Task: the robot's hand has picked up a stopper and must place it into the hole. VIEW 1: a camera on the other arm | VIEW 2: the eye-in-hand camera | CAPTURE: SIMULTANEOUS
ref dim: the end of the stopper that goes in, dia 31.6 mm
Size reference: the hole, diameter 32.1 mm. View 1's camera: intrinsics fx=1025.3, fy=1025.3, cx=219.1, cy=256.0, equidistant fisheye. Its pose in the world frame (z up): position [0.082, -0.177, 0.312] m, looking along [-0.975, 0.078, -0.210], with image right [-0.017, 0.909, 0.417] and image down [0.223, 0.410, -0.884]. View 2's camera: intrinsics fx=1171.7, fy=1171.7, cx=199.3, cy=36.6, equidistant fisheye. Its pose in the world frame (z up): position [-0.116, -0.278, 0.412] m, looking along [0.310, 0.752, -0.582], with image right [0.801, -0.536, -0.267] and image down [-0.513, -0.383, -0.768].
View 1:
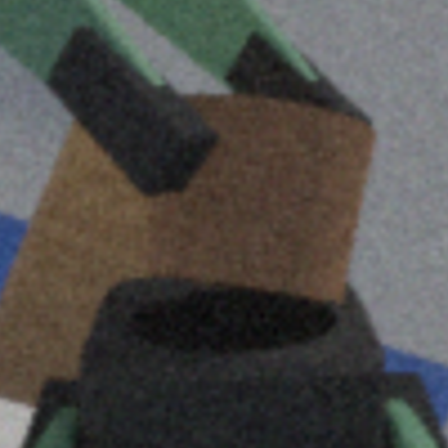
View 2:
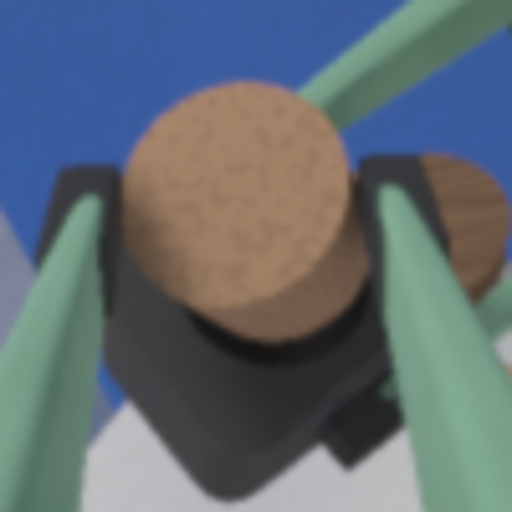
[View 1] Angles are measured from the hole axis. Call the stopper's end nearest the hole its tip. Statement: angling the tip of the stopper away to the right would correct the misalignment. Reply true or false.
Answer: true
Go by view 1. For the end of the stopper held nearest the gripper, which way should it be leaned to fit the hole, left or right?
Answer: left
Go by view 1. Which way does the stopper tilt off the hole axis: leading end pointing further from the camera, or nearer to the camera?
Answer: nearer
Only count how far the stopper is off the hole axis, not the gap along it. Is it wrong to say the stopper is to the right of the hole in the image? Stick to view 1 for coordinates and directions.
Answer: No
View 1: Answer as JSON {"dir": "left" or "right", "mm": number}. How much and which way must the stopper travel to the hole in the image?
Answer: {"dir": "left", "mm": 1.6}
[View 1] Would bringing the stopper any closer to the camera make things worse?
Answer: Yes
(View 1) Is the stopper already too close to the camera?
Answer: Yes
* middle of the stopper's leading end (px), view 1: [242, 288]
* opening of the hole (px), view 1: [233, 317]
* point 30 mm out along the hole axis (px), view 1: [229, 121]
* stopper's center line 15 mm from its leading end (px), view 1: [257, 189]
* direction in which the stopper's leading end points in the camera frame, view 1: [-0.15, 0.99, -0.05]
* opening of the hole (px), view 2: [275, 272]
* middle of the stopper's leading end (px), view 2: [278, 248]
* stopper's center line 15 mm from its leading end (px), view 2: [252, 216]
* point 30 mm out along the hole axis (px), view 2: [290, 195]
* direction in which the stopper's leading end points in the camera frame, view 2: [0.32, 0.47, 0.82]
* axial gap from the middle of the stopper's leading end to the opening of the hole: 5.1 mm
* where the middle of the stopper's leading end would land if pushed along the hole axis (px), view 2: [276, 260]
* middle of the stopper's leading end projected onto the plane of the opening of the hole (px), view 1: [243, 320]
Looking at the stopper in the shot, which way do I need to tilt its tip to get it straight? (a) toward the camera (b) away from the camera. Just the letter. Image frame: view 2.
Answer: a
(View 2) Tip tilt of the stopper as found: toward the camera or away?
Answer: As found, the tip is tilted 7° away from the camera.
